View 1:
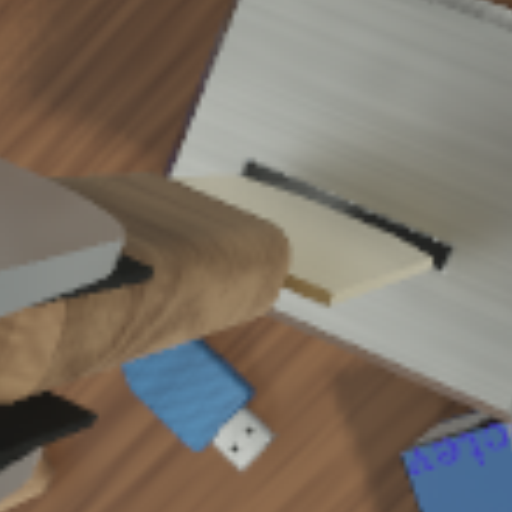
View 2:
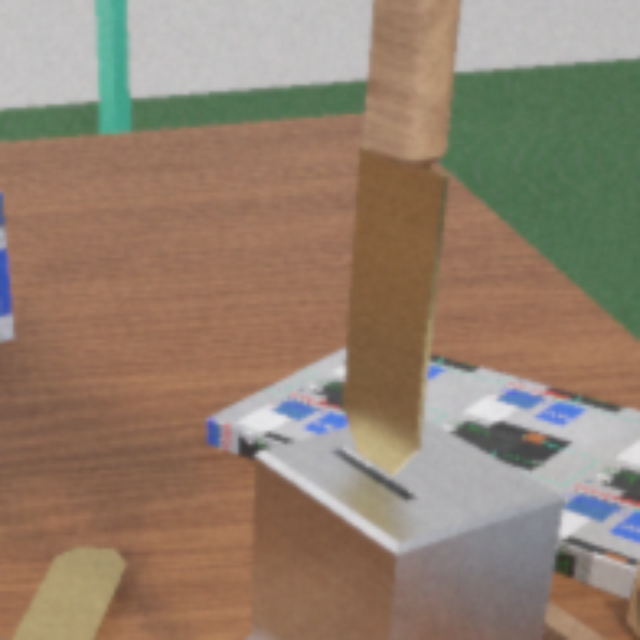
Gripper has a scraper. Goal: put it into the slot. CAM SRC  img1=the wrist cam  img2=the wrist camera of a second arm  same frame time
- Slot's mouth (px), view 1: [343, 215]
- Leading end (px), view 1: [345, 218]
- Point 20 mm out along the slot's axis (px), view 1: [302, 222]
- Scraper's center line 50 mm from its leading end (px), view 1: [230, 239]
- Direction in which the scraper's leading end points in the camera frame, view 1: [0.33, 0.00, 0.94]
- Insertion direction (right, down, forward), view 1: [0.34, 0.00, 0.94]
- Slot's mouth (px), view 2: [373, 472]
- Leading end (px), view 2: [376, 464]
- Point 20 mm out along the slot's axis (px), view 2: [380, 379]
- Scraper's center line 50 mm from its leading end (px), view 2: [398, 211]
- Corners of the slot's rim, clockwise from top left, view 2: [330, 451], [342, 447], [418, 495], [406, 499]
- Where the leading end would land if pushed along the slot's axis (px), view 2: [375, 474]
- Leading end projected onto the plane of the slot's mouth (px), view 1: [349, 217]

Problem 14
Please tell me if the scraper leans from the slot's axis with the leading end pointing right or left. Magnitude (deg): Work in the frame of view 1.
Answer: 0°

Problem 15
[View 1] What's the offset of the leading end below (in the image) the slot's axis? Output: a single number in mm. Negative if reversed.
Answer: 0.2

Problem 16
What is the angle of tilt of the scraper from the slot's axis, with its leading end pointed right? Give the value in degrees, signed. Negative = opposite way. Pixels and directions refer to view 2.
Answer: 0
